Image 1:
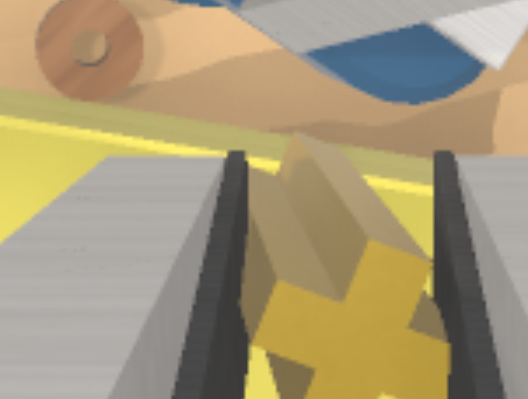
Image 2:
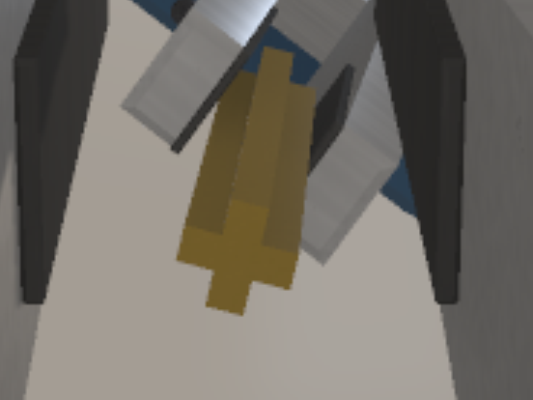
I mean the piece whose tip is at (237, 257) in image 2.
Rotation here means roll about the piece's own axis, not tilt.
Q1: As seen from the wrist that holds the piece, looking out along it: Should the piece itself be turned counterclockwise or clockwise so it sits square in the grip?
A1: Counterclockwise
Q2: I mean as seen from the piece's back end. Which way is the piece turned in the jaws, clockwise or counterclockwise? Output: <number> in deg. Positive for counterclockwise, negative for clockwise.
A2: -22
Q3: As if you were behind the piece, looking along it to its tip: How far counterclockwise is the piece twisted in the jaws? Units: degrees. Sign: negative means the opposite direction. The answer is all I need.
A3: -22
